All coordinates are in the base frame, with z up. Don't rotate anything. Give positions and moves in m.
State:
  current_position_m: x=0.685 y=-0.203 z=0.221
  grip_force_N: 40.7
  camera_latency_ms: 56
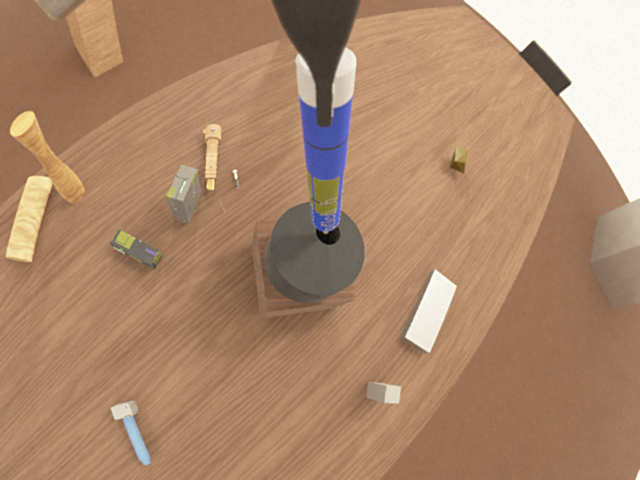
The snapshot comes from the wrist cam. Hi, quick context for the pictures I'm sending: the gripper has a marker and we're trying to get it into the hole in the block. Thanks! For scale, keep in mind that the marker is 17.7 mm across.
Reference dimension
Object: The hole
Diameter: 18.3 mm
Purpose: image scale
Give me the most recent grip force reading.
40.7 N
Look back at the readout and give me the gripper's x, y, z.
x=0.685 y=-0.203 z=0.221
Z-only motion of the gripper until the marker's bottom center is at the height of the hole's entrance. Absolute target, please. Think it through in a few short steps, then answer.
Now at x=0.685 y=-0.203 z=0.221
Move by x=0.000 y=0.000 z=-0.001
x: 0.685 + 0.000 = 0.685
y: -0.203 + 0.000 = -0.203
z: 0.221 - 0.001 = 0.220
Answer: x=0.685 y=-0.203 z=0.220
